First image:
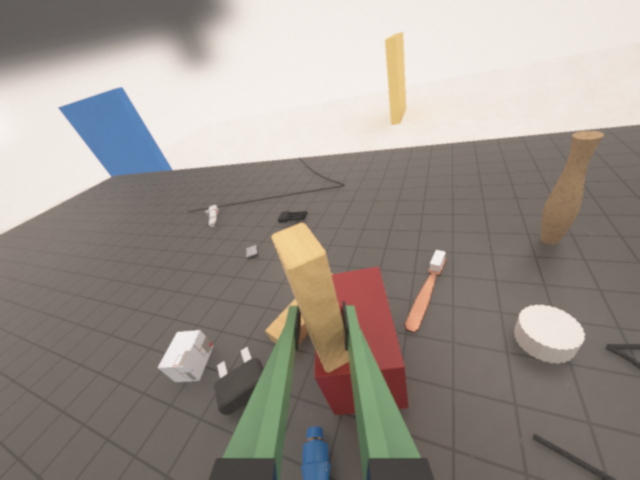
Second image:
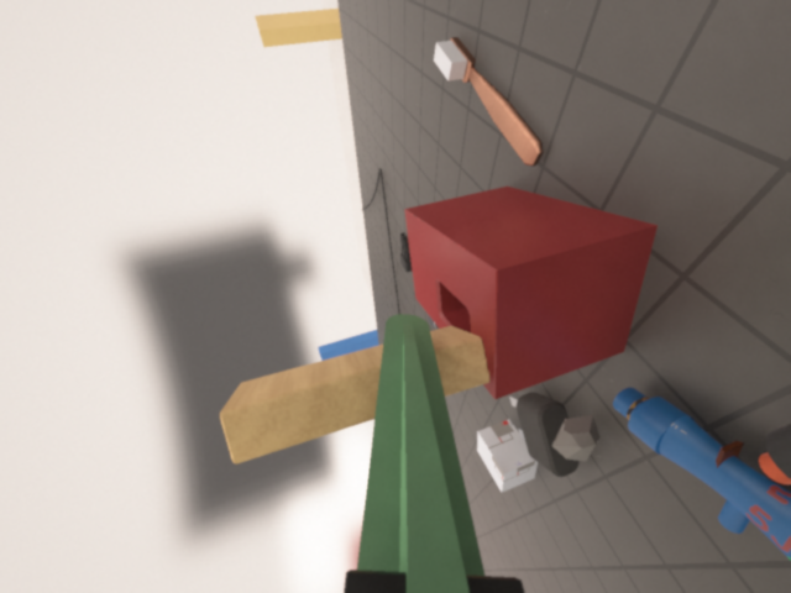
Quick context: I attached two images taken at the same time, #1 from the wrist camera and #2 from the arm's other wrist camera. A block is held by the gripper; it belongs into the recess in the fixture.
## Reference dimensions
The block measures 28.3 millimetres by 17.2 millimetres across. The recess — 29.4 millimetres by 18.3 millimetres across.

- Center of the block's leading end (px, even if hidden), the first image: [330, 347]
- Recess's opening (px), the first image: [342, 325]
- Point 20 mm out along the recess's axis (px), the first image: [336, 306]
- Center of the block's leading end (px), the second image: [469, 351]
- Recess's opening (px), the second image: [452, 313]
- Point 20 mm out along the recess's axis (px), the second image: [407, 326]
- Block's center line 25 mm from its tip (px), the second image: [409, 369]
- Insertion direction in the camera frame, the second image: [0.94, -0.26, 0.20]
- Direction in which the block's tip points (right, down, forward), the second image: [0.95, -0.23, 0.22]
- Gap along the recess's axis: 0.6 mm
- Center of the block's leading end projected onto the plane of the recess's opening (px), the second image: [470, 350]
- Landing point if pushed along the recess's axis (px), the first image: [330, 348]

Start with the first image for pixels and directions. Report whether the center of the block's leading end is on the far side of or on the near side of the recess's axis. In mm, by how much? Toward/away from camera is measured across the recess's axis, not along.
12.5 mm to the near side

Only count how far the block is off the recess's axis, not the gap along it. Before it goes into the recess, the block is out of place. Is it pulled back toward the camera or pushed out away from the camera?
Pulled back

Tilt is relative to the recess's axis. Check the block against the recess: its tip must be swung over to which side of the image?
Right

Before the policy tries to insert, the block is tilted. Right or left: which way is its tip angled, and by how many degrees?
Left, 2 degrees

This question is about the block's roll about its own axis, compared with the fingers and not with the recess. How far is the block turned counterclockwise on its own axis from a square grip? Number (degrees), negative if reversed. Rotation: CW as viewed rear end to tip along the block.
+23

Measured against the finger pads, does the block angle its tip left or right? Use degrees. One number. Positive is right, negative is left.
+11

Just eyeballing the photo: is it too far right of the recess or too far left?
It's too far left.

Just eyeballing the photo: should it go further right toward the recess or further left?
It should go further right.

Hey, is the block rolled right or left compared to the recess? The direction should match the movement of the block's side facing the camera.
Right

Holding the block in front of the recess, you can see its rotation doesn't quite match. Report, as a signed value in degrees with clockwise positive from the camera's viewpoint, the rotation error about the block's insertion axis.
-23 degrees
